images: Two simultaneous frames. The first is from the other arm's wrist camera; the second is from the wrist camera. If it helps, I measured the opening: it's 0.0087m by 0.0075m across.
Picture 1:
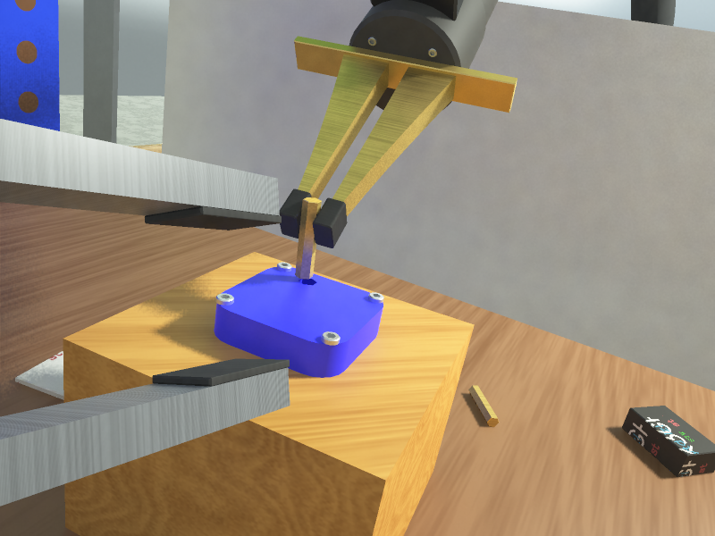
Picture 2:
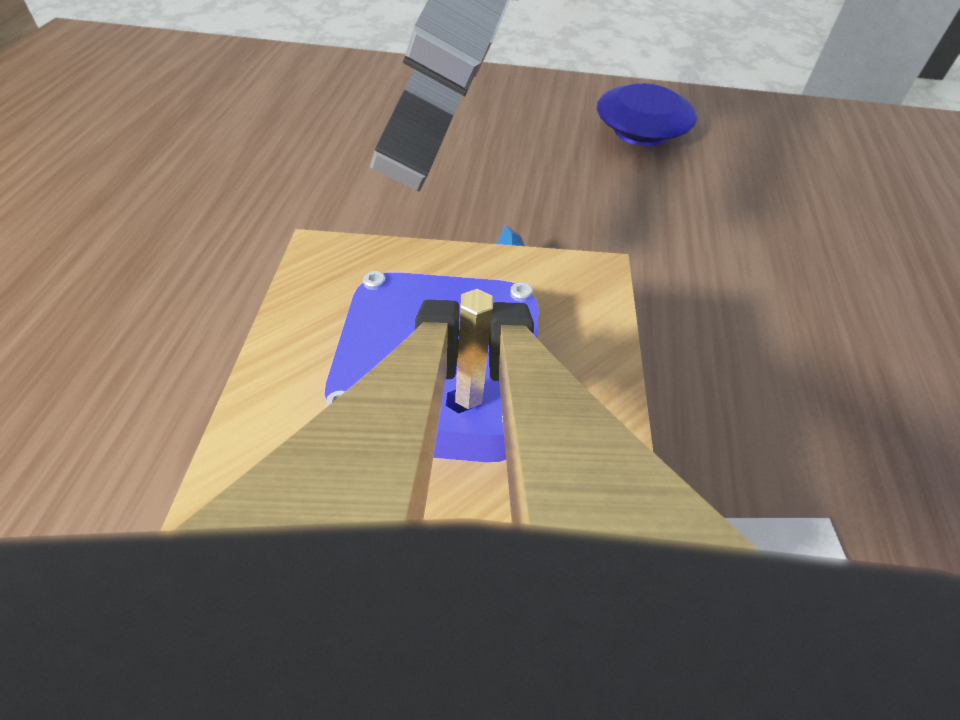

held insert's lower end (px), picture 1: (303, 276)
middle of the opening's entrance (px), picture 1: (307, 281)
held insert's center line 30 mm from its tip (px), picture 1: (310, 212)
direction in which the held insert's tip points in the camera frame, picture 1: [-0.13, 0.92, 0.37]
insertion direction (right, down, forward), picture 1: [-0.17, 0.92, 0.36]
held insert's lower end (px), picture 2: (468, 397)
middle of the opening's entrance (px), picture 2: (460, 400)
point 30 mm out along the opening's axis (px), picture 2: (460, 325)
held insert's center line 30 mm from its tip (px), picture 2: (475, 318)
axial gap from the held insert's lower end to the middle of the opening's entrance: 1.8 mm
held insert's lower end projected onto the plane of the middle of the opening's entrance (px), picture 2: (468, 401)
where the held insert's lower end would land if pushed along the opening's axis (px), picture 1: (303, 279)
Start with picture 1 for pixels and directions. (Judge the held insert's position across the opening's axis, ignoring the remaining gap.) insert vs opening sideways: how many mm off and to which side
2.1 mm, left
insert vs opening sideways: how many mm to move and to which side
2.1 mm, right
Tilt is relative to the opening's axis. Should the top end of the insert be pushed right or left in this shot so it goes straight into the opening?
Right.
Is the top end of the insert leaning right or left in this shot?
Left.
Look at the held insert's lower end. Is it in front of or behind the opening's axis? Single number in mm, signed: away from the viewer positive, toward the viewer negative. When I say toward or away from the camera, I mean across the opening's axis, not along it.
1.0
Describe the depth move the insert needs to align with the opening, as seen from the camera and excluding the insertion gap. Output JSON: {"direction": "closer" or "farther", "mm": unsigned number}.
{"direction": "closer", "mm": 1.0}
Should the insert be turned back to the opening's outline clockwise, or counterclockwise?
clockwise
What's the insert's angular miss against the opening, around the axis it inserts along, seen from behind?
3 degrees counterclockwise
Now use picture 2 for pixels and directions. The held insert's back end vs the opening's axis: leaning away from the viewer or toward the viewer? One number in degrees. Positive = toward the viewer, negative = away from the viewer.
-1
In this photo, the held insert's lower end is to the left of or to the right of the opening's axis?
right
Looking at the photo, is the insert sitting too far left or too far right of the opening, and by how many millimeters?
Too far right, 2.3 mm
